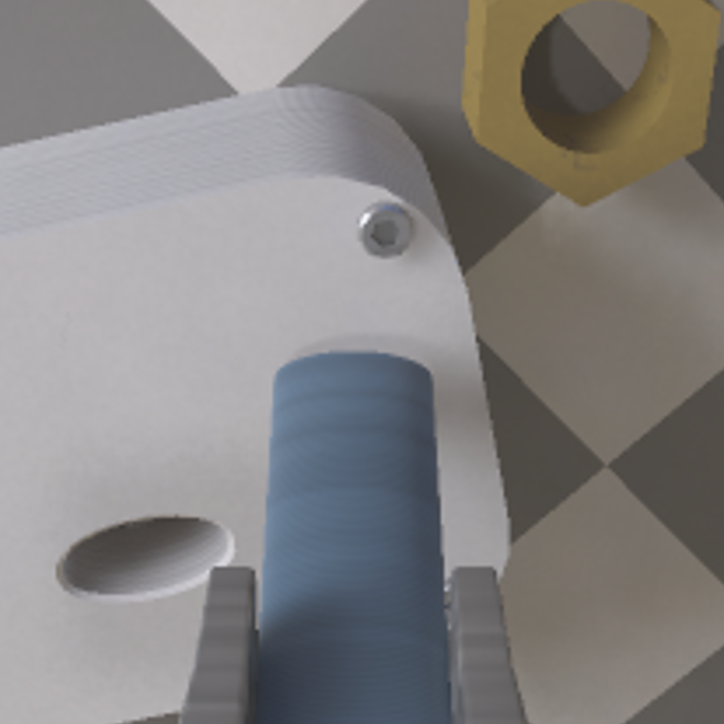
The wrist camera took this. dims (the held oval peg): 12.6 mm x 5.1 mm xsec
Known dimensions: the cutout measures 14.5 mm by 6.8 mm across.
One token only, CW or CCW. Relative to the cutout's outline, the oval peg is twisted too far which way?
CW
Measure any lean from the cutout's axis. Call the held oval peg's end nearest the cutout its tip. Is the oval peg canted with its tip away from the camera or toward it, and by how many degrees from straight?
Tip toward the camera, 4°
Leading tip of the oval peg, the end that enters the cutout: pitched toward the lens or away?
Toward the lens
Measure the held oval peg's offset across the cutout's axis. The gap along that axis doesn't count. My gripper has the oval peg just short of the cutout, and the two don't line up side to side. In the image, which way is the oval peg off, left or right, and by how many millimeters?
Right, 18.2 mm
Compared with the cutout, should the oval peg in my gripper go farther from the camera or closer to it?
It should go farther from the camera.
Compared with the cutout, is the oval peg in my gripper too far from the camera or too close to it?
It's too close to the camera.
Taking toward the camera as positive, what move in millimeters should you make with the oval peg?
-16.6 mm
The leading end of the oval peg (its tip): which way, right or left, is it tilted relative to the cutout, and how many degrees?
Right, 5°
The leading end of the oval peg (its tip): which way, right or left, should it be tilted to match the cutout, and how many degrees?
Left, 5°
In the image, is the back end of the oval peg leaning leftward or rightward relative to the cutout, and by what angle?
Leftward, 5°
